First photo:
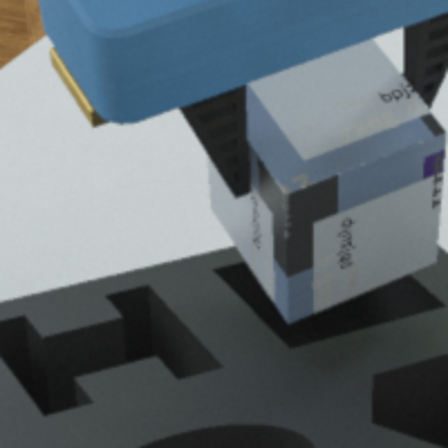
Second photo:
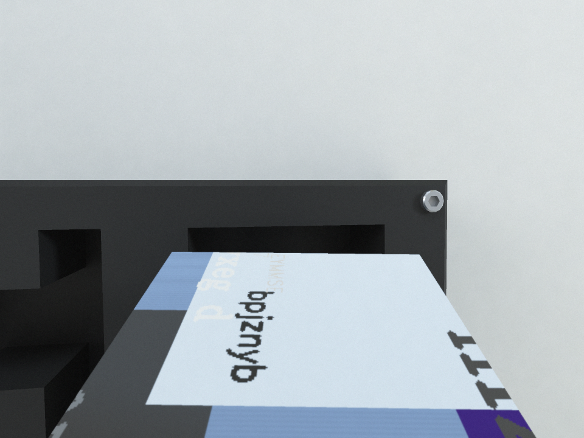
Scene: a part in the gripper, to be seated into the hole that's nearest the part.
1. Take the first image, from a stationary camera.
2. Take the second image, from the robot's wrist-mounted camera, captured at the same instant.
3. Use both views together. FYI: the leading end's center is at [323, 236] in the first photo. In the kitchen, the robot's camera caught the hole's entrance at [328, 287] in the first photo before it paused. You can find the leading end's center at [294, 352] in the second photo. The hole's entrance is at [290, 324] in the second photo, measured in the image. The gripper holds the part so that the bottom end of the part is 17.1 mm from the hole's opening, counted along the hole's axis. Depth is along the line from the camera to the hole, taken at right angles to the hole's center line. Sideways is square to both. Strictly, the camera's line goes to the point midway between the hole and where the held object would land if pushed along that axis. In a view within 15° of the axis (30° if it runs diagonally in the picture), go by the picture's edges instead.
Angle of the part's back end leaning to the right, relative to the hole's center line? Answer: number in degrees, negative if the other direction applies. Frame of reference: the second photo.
-16

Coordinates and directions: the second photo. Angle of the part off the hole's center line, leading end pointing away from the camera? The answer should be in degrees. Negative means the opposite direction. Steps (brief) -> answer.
Leading end at [294, 352]
10 mm back along its center line: [294, 389]
If it were straight, that would be at [303, 373]
The difference has a component of 11.5 px further from the camera
At about 5.24 px/mm, that's 11.5 / 5.24 = 2.2 mm
Its back end leans asin(2.2 / 10) = 13° that way, so its leading end points nearer to the camera
Final answer: -13

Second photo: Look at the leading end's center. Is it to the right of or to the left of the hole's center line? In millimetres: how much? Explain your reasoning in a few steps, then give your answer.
Leading end at [294, 352], hole at [290, 324]
Gap along the axis ≈ 17.1 mm
Pushed straight in, it lands at [283, 327]
Its miss has a component of 8.1 px to the left
Scale that way ≈ 4.06 px/mm
Offset = 8.1 / 4.06 = 2.0 mm
Final answer: Left, 2.0 mm
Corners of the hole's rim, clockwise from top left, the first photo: [211, 269], [362, 232], [447, 306], [290, 349]
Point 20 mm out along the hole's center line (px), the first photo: [328, 224]
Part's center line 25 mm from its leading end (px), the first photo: [323, 173]
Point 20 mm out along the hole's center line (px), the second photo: [306, 354]
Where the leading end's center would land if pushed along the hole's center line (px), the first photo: [323, 290]
